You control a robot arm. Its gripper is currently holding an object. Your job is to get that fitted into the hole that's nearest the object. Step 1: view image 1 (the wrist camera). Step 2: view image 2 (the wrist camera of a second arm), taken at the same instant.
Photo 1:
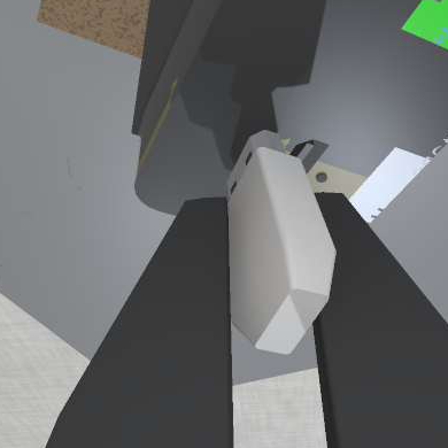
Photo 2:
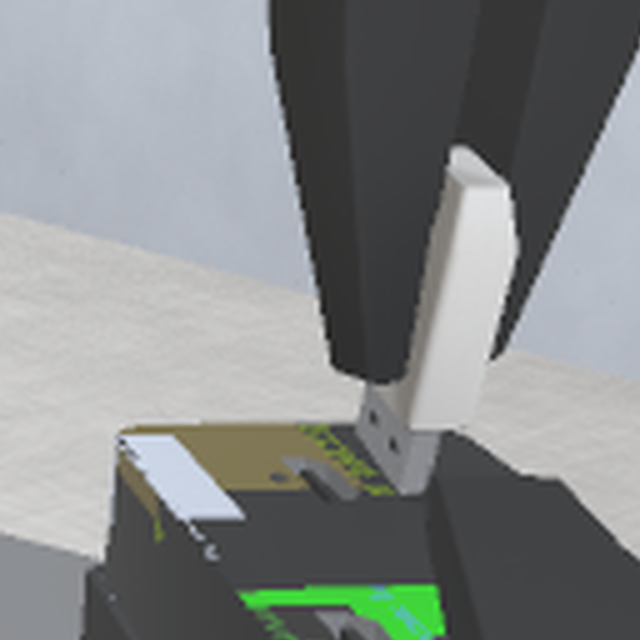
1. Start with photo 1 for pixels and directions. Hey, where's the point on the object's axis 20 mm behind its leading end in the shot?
(268, 237)
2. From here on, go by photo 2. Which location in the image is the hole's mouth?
(323, 478)
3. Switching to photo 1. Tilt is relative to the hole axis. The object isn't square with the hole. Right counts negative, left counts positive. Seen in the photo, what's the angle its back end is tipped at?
-7°
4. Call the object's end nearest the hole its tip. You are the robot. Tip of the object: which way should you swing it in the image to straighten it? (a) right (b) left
a
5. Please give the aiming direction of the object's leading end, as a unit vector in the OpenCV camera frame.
[-0.11, -0.59, 0.80]
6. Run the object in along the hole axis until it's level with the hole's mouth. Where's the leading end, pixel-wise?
(249, 156)
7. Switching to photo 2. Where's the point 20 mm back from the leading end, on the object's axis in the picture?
(431, 308)
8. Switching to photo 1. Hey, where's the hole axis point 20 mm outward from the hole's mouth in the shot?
(307, 258)
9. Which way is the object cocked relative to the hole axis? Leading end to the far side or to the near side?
Far side
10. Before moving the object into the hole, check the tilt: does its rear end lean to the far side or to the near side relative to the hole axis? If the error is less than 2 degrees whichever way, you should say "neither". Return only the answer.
Near side
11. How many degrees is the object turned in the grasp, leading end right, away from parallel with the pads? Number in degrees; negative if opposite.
-6
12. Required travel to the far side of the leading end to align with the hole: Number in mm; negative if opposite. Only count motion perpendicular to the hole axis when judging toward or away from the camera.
4
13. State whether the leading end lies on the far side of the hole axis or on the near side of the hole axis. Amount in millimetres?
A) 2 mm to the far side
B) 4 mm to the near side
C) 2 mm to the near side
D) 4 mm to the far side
B
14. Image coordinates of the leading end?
(249, 162)
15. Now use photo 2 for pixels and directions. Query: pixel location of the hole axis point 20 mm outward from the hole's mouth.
(344, 310)
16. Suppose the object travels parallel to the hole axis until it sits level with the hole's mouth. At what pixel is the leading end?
(392, 475)
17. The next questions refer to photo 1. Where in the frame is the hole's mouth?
(295, 168)
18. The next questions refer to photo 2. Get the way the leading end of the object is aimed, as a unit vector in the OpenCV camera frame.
[-0.09, 0.84, 0.53]
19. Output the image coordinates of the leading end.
(394, 463)
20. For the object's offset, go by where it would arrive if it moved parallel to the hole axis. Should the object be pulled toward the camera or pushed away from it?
pulled
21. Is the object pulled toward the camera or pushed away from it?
pushed
